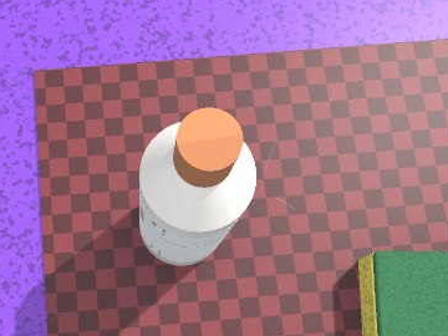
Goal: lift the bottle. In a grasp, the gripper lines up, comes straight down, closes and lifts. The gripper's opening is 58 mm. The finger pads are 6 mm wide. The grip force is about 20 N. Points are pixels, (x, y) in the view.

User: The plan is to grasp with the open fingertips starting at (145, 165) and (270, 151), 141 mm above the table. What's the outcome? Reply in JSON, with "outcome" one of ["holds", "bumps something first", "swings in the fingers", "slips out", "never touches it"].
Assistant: {"outcome": "holds"}
